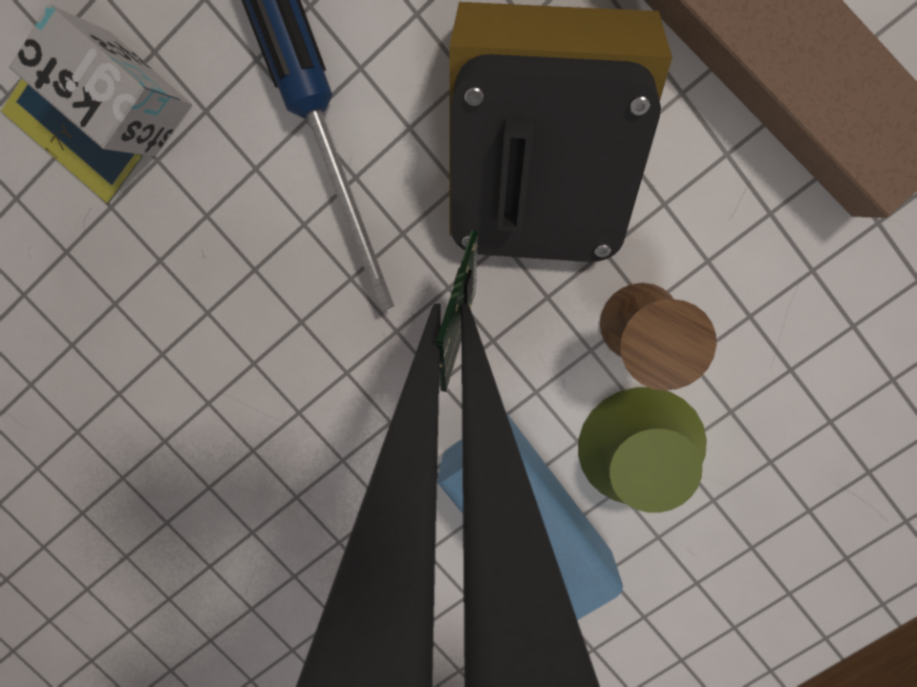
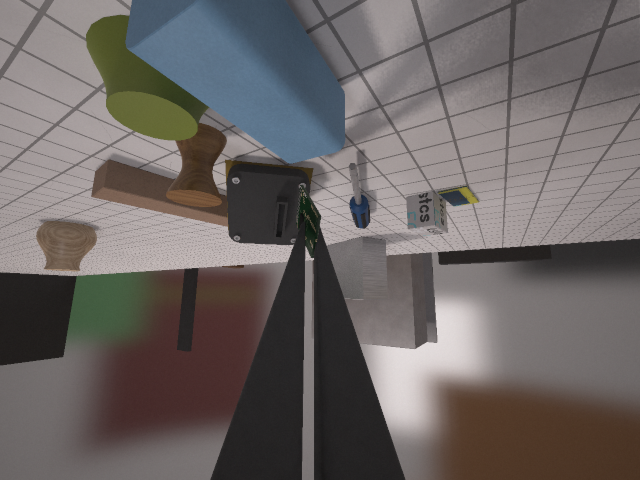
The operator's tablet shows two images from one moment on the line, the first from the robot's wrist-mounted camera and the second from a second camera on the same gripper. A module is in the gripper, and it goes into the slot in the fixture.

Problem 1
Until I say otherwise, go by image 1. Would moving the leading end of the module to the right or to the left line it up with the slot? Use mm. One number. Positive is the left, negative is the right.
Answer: -8.7

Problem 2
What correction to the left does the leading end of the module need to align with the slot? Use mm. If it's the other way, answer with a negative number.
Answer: -8.7

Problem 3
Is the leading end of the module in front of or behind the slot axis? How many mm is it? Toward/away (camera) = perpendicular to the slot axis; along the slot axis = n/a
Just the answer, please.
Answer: 19.7 mm behind

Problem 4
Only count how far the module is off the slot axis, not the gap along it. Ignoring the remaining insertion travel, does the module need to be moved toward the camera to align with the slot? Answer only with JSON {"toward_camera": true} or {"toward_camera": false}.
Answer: {"toward_camera": true}

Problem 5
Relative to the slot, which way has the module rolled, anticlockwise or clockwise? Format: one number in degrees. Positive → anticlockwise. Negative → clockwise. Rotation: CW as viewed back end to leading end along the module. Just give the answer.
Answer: 0

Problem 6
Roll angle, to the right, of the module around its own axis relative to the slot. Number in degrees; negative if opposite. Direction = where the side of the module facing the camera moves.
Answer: 0

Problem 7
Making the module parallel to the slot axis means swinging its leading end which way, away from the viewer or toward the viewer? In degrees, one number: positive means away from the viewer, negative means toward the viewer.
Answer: +7

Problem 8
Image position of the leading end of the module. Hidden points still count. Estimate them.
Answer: [474, 261]

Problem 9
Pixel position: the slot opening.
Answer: [513, 185]

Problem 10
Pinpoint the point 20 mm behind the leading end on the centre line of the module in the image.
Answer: [456, 320]

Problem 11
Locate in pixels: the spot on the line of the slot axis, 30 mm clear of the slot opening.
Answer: [509, 265]

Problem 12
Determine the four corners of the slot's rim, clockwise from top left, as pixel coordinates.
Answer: [510, 137], [526, 138], [516, 226], [503, 226]

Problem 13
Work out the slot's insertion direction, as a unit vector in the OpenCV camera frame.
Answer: [0.09, -0.76, 0.64]

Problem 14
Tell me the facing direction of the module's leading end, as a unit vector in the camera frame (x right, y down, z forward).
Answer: [0.24, -0.82, 0.52]

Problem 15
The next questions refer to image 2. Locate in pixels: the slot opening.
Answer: [280, 221]

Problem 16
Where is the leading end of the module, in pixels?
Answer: [299, 204]

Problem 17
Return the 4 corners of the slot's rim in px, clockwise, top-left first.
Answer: [279, 204], [285, 204], [281, 237], [275, 237]

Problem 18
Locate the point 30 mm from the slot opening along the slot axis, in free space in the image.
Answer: [281, 254]

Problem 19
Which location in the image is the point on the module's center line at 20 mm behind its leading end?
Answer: [308, 222]

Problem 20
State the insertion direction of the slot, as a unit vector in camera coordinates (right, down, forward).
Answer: [-0.11, -0.67, 0.73]

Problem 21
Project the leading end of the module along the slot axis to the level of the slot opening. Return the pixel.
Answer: [298, 196]

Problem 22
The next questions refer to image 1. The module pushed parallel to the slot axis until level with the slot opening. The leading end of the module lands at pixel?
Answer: [476, 242]

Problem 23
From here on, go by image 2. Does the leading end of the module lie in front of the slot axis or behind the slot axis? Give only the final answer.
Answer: In front

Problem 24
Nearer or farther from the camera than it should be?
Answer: nearer
